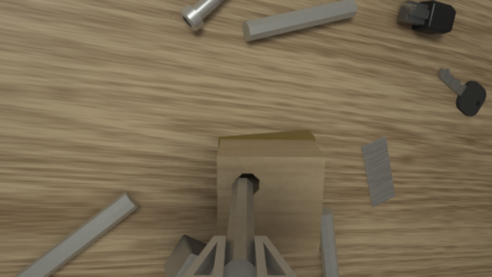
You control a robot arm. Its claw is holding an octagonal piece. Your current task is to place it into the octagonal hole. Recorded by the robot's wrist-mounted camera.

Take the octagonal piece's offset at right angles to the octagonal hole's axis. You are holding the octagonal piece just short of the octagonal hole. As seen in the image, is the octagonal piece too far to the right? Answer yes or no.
No
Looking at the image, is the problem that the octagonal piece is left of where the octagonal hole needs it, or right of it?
It's left of it.
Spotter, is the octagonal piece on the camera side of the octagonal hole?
No
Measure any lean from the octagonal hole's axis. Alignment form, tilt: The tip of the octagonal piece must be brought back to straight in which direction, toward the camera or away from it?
The tip must be brought back 2° away from the camera.
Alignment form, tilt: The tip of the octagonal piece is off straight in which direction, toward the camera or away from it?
The tip is off straight by 2° toward the camera.
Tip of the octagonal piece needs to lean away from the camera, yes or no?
Yes
